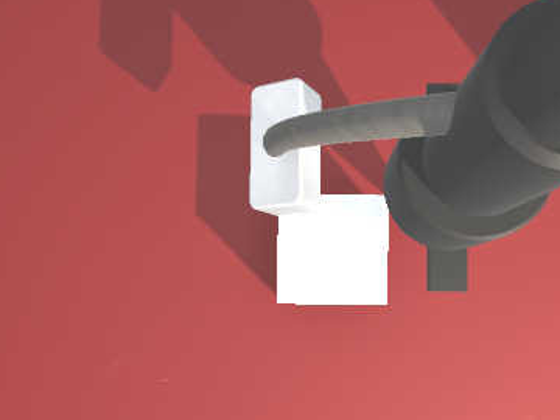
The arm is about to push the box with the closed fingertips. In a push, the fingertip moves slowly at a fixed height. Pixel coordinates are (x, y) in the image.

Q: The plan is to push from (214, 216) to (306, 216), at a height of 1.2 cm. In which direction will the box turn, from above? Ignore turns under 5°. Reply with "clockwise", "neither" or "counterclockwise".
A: clockwise
